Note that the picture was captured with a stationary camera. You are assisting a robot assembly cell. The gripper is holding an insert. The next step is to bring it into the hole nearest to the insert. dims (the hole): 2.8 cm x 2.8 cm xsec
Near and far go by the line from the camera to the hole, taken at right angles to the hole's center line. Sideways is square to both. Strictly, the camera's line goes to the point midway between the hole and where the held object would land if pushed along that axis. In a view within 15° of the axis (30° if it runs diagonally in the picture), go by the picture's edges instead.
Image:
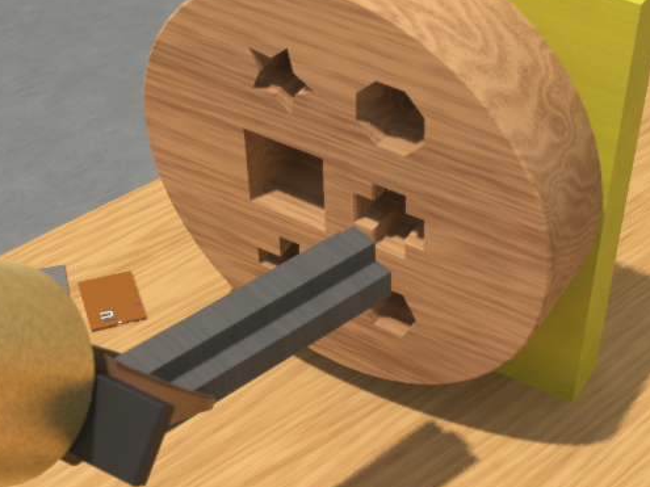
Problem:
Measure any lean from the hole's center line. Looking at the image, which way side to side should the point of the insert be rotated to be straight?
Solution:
Left

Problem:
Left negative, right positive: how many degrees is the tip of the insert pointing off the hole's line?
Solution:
15.0°

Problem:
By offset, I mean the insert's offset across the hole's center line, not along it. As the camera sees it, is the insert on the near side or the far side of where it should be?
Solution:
the near side

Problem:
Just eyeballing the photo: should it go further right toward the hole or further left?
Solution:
It should go further left.

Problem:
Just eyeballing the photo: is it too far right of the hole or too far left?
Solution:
It's too far right.

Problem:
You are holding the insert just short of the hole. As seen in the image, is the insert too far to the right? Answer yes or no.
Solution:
Yes
